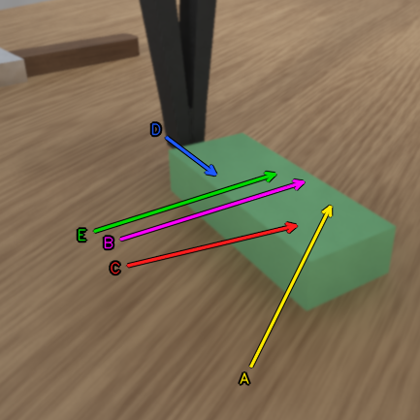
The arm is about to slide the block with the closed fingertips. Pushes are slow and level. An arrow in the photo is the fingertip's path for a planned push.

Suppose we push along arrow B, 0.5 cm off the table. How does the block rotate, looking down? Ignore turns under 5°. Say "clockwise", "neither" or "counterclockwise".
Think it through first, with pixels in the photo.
The push goes from (121, 239) to (302, 182).
In the photo, it goes mostly right.
The center of mass is at (269, 206). Projected to the push's height, it's at (268, 214).
The push's line passes above the center of mass.
Pushing right, above the center of mass, turns it clockwise.
Answer: clockwise
